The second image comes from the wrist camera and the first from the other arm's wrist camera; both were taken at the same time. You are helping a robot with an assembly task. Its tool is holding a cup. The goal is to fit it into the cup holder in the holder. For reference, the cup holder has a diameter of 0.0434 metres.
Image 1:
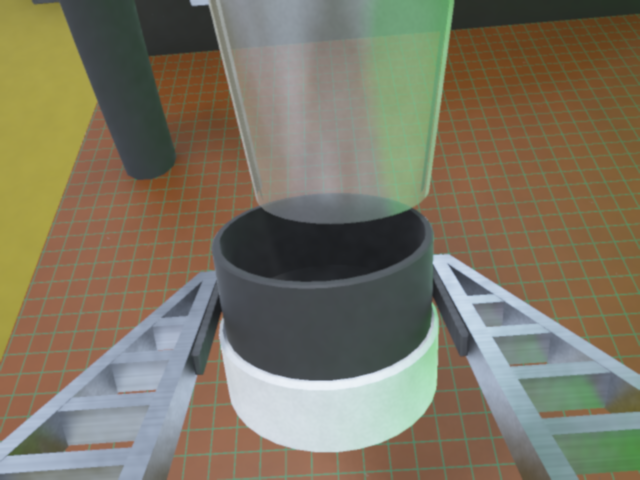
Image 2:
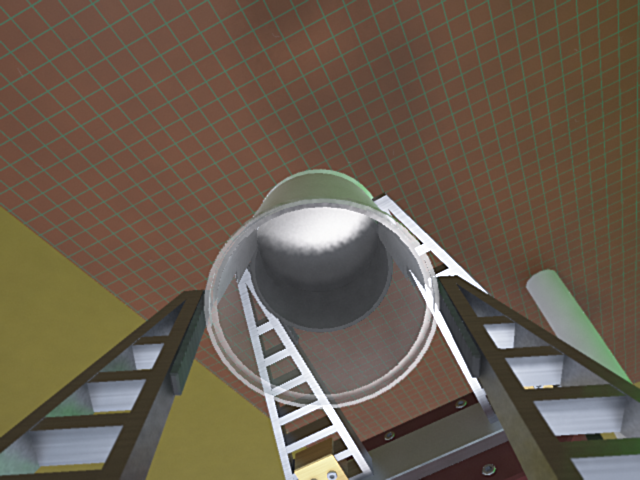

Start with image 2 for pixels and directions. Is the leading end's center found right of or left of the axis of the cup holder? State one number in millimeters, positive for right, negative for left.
-0.5

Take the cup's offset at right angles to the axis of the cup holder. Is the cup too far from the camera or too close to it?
Too close to the camera, by 13.6 mm.

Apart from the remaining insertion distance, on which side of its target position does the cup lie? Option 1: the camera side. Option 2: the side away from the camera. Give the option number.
1

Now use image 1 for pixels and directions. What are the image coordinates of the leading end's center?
[342, 188]

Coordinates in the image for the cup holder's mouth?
[321, 230]

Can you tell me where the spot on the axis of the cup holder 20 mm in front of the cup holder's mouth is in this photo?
[315, 138]

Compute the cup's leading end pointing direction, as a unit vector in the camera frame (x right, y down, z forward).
[0.07, 0.90, 0.43]

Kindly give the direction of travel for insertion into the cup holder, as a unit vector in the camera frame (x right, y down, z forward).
[0.07, 0.90, 0.42]

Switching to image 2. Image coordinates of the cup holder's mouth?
[321, 270]

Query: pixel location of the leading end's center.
[317, 235]

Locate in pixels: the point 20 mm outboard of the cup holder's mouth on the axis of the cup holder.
[323, 297]

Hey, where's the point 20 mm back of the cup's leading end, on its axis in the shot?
[319, 260]

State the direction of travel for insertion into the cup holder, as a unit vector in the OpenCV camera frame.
[-0.02, -0.35, 0.94]

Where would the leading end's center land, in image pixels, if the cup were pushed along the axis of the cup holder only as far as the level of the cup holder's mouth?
[317, 230]

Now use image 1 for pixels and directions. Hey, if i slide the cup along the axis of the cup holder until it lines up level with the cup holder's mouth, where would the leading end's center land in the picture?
[342, 207]
